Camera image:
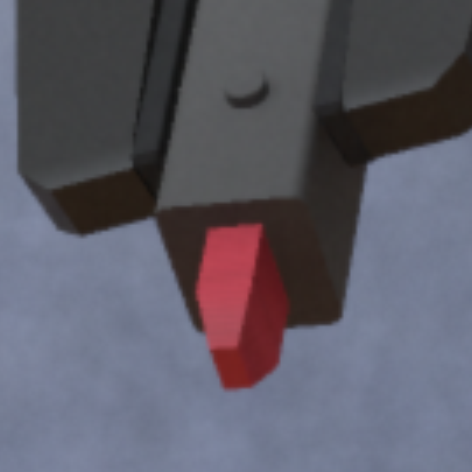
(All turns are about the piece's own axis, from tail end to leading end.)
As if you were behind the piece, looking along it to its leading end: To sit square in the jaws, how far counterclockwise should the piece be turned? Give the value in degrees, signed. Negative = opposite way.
-12

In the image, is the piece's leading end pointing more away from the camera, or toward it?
toward

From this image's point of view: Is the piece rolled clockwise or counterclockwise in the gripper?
clockwise
